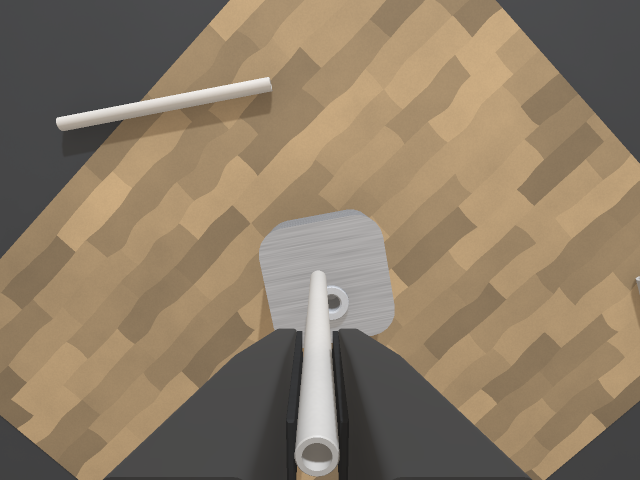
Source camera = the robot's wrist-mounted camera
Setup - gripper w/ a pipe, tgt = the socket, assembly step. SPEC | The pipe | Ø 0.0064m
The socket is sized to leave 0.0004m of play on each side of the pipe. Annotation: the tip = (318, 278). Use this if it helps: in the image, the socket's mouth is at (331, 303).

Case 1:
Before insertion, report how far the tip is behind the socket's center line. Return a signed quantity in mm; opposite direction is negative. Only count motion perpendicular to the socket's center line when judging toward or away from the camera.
-13.2
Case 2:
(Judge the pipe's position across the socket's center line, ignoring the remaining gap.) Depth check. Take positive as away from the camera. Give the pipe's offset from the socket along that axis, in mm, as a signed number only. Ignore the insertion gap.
-13.2
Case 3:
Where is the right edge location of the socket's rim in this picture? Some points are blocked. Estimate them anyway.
(340, 303)
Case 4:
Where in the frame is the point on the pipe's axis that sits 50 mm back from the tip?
(317, 323)
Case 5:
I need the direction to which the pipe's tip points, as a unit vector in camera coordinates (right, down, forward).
[0.00, -0.14, 0.99]
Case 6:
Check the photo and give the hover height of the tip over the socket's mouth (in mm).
7.5 mm
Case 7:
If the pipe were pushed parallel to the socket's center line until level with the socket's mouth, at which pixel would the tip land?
(318, 273)
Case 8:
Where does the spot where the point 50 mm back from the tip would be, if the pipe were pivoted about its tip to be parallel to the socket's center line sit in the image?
(317, 323)
